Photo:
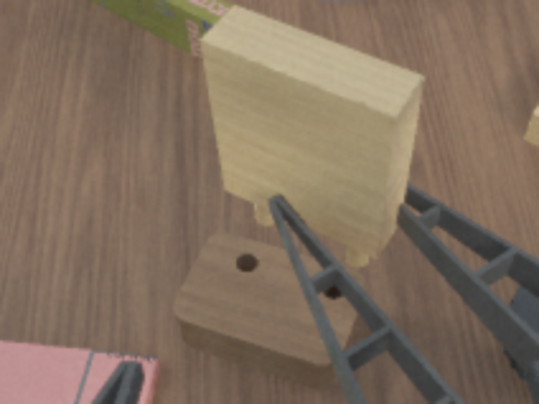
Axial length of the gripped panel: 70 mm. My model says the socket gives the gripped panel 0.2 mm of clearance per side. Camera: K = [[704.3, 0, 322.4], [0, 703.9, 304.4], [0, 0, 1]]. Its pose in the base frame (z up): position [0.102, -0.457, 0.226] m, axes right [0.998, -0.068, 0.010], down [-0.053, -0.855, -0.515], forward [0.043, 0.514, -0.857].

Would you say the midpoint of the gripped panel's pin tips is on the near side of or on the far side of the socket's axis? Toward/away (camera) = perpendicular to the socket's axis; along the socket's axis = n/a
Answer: near side

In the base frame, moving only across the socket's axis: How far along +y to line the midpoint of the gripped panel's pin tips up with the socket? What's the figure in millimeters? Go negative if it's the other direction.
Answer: 3.2

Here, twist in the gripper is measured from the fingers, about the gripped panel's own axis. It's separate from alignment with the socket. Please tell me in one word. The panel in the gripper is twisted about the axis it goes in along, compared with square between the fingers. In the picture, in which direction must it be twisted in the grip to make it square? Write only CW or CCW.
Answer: CW

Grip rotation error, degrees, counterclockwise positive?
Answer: +26°

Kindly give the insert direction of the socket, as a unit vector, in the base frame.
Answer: [0.00, 0.00, -1.00]

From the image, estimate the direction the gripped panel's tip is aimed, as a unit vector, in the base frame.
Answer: [0.00, 0.00, -1.00]

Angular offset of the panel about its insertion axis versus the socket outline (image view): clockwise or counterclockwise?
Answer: clockwise

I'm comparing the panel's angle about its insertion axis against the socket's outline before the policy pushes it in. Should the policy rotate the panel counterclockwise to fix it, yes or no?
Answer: Yes.

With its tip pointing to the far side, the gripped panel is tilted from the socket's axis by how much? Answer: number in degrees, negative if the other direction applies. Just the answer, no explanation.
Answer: 0
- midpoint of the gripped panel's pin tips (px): [311, 237]
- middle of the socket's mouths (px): [289, 275]
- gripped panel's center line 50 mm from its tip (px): [310, 120]
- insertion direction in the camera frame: [-0.01, 0.52, 0.86]
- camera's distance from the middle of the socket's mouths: 24.6 cm
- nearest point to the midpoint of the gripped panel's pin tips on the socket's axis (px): [287, 230]
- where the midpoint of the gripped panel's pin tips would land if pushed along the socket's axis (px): [311, 282]
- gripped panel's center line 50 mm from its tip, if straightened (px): [310, 120]
